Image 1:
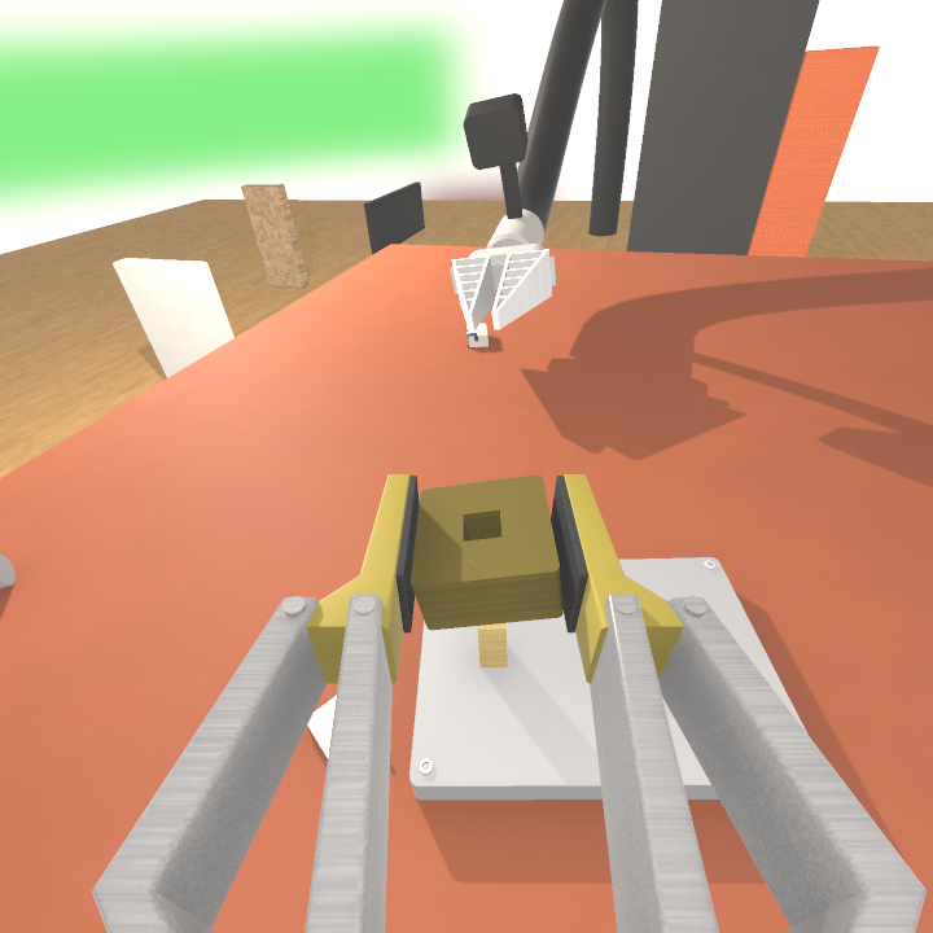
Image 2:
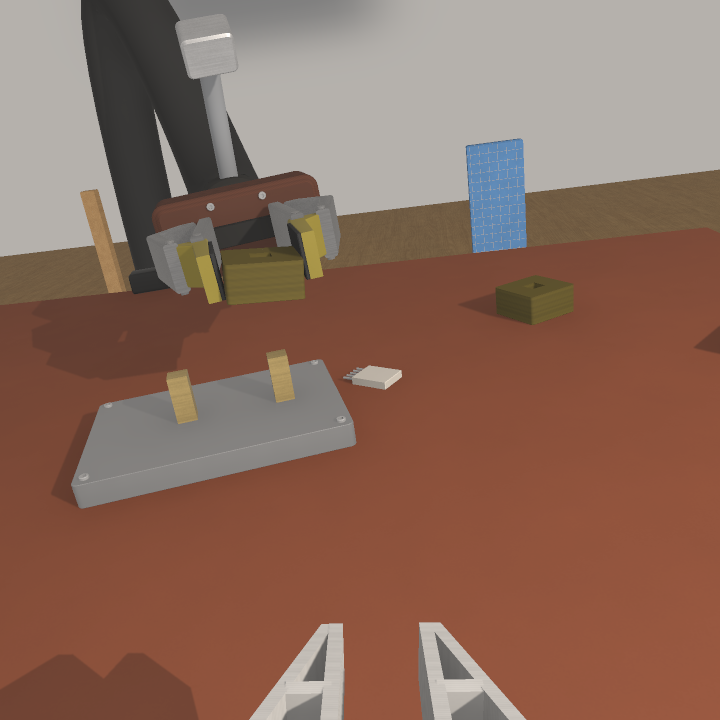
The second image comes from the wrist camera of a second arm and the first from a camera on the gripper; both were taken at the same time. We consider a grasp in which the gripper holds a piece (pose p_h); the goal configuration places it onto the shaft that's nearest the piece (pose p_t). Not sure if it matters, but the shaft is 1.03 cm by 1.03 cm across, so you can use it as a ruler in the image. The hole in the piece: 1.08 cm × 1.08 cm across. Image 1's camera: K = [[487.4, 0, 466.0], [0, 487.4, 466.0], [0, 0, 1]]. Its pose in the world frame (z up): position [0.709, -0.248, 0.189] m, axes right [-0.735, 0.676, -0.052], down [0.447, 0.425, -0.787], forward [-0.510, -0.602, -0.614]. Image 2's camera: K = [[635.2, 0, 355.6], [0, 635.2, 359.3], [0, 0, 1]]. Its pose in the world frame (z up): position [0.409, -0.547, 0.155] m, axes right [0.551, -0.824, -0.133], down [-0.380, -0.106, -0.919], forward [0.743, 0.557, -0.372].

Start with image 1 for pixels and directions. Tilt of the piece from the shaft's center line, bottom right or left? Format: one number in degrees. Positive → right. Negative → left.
7
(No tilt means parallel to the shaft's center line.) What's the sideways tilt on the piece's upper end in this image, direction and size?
Left, 7°
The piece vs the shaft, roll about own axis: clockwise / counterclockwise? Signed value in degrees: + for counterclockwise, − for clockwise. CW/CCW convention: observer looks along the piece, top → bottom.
1
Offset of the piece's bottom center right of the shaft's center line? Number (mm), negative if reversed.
0
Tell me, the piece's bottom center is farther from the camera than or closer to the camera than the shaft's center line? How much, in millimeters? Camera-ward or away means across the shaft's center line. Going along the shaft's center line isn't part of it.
closer, 6 mm
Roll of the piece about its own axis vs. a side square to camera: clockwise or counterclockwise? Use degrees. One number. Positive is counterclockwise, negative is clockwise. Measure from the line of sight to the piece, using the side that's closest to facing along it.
-7
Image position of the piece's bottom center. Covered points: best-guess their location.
[491, 570]
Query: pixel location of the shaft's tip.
[491, 616]
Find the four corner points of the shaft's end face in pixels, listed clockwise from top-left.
[477, 604], [505, 604], [506, 628], [477, 629]
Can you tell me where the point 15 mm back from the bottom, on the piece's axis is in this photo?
[484, 536]
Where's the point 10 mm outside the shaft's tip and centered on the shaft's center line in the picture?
[491, 599]
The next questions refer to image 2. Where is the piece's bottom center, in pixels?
[263, 292]
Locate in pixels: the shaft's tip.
[276, 354]
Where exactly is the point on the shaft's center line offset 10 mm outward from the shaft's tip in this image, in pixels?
[272, 336]
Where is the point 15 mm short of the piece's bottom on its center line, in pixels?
[261, 264]
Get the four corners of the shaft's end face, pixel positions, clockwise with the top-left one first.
[265, 352], [284, 348], [287, 355], [267, 359]
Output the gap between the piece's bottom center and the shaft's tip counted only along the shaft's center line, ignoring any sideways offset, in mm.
32 mm
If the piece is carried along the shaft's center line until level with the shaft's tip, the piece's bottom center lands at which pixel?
[274, 350]
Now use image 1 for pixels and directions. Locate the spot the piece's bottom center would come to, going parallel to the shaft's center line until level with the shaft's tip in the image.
[493, 631]
